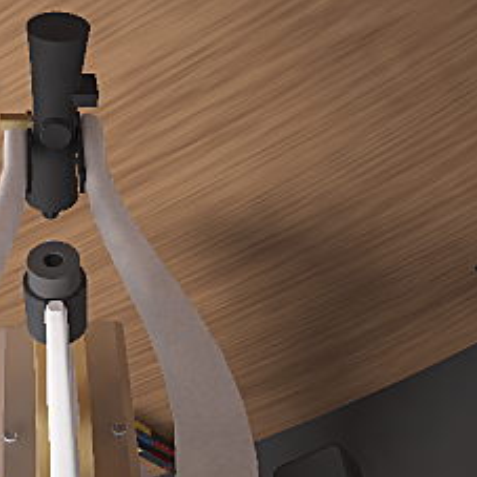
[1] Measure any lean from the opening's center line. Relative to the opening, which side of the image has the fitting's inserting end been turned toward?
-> Left
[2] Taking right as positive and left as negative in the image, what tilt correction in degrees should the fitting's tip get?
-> 5°
